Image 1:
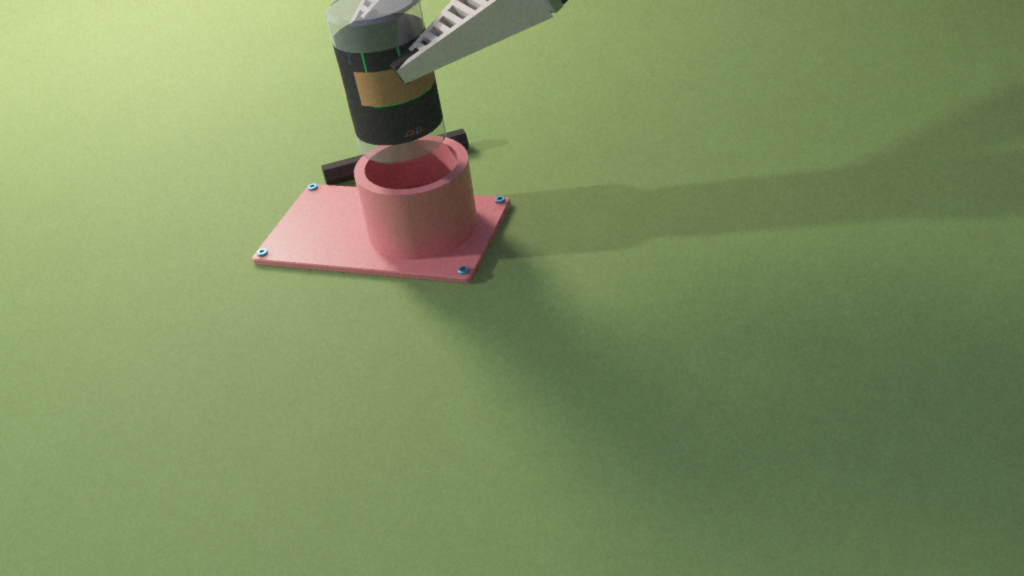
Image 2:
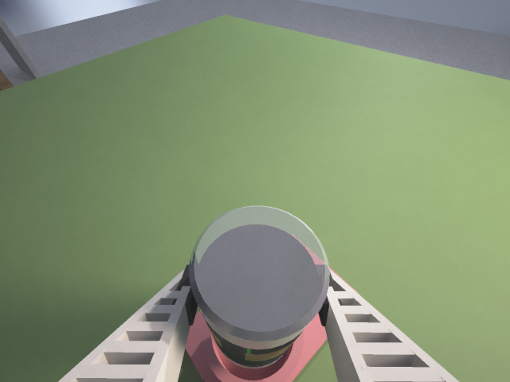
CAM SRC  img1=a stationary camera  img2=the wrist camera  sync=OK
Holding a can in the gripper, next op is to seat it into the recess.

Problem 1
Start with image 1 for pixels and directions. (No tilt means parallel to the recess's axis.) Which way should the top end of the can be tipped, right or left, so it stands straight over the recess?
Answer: It should be tipped right.
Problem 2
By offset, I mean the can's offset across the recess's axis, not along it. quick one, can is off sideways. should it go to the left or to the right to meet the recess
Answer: to the right
